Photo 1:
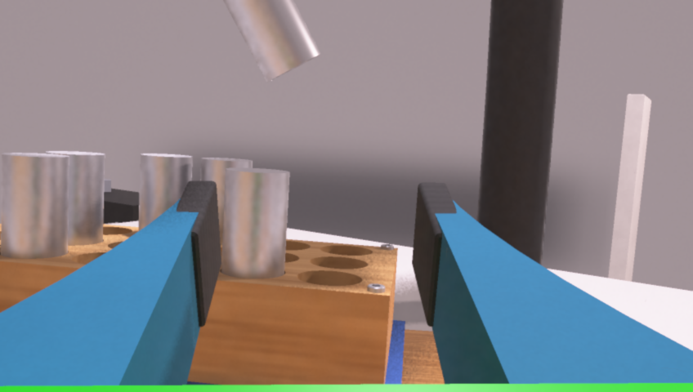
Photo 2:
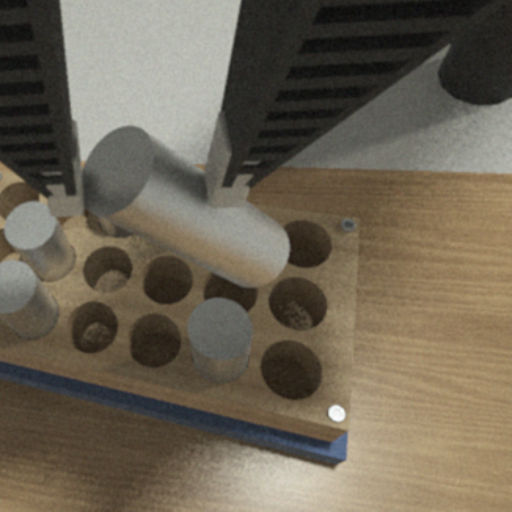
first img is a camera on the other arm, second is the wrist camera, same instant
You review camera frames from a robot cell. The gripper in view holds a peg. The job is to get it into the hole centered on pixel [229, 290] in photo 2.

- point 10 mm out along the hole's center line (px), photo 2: [230, 283]
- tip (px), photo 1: [293, 68]
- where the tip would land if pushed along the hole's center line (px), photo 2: [244, 323]
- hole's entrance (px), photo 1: [270, 256]
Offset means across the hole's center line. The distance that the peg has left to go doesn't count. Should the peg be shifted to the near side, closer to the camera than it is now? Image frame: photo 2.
No
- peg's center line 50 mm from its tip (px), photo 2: [169, 202]
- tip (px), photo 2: [253, 251]
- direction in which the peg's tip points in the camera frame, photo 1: [0.46, 0.87, 0.19]
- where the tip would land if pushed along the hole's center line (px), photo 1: [283, 265]
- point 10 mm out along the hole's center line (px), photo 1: [271, 235]
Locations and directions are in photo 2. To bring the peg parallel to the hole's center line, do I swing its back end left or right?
right
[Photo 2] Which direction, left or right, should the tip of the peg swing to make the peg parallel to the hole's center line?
left
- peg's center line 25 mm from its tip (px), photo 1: [265, 13]
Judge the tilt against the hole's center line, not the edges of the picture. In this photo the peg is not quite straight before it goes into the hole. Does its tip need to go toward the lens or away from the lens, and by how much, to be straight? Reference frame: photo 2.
Toward the lens, 8°
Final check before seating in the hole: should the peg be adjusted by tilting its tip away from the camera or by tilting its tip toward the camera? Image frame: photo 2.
It should be adjusted by tilting its tip 8° toward the camera.
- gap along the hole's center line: 0.0847 m
